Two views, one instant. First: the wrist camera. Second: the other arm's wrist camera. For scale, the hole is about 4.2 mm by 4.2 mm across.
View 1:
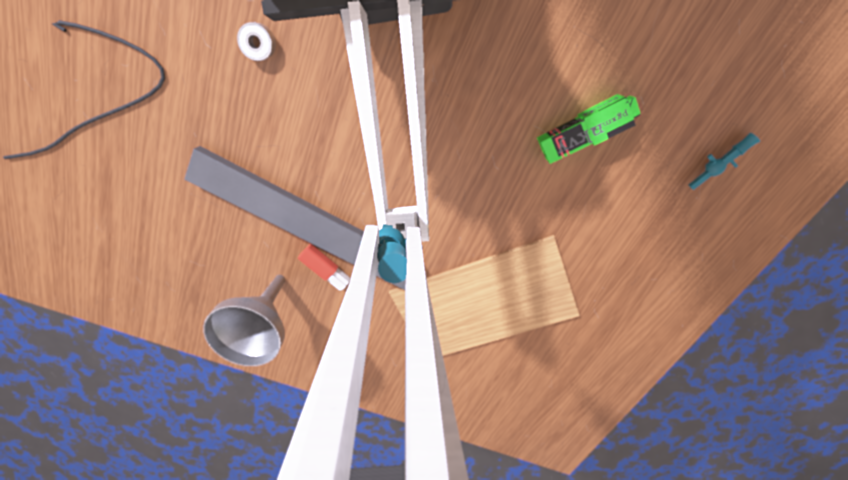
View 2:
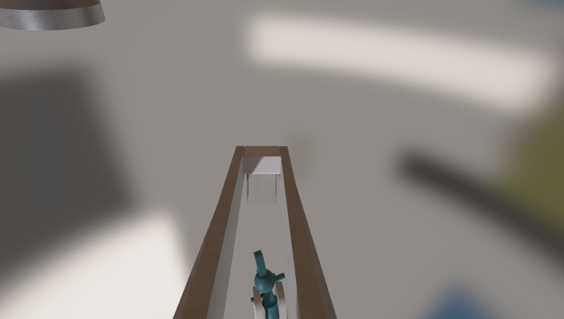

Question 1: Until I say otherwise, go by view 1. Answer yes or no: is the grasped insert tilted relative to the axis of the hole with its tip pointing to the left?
yes

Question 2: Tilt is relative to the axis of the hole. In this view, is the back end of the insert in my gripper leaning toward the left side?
No

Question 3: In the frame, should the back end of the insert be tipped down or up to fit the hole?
up

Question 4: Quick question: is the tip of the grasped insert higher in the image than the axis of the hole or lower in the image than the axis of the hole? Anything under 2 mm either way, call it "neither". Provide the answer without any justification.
higher

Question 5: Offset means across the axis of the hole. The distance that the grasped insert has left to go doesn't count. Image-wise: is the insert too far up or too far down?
Too far up

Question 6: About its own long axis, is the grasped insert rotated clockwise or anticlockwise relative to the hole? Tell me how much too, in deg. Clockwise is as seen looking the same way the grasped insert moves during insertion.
Unclear from this view: somewhere between 40° clockwise and 12° clockwise. I'd look again from closer, or from another side.

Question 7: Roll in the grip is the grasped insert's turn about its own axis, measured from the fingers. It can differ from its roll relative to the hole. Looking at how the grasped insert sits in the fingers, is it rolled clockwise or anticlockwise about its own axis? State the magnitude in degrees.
Hard to tell from this view: somewhere between 17° clockwise and 11° anticlockwise. I'd look again from closer, or from another side.
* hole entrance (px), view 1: x=400, y=227
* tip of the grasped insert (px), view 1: x=386, y=229
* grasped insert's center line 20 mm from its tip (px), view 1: x=389, y=242
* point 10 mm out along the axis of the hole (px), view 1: x=397, y=230
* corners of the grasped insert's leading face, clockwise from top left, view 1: x=382, y=223, x=392, y=225, x=390, y=235, x=380, y=233
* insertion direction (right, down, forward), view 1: [0.05, -0.13, 0.99]
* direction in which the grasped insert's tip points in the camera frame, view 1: [-0.13, -0.25, 0.96]
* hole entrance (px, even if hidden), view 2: x=261, y=198
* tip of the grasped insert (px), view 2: x=258, y=253
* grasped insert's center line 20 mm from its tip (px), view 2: x=264, y=281
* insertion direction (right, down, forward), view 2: [0.02, -0.95, -0.31]
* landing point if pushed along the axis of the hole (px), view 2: x=257, y=200
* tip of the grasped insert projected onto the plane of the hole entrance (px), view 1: x=395, y=222

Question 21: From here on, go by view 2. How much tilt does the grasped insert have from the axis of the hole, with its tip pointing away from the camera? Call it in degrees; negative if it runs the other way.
-7
